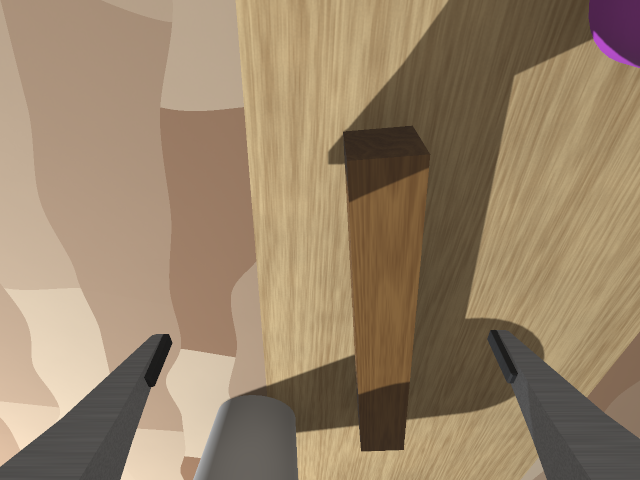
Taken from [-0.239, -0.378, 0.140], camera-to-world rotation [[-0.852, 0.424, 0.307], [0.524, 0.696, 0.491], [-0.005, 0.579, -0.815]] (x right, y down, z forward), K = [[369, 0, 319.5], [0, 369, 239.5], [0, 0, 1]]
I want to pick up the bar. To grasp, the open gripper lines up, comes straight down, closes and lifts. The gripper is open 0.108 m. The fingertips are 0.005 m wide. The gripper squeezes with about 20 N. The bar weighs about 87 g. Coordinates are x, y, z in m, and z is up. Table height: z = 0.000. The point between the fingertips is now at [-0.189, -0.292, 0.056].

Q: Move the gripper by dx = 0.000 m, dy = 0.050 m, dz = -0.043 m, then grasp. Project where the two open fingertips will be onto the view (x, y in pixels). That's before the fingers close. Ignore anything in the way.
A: [271, 325] and [487, 322]

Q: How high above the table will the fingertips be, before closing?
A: 0.013 m

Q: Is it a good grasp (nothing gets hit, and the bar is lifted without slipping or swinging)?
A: Yes.

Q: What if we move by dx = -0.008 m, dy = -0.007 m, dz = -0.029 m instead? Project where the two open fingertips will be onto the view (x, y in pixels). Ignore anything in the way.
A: [197, 261] and [476, 257]

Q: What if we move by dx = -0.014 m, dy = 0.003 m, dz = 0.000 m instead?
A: [209, 327] and [534, 323]

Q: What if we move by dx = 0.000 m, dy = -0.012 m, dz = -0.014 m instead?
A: [160, 288] and [463, 284]

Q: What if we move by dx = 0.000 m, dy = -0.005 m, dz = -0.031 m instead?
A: [188, 270] and [456, 266]

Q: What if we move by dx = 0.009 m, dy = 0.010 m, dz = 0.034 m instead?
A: [134, 463] and [511, 460]

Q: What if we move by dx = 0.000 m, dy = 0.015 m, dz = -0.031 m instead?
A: [219, 300] and [472, 297]

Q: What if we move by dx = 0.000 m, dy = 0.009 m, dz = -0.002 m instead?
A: [190, 347] and [493, 343]
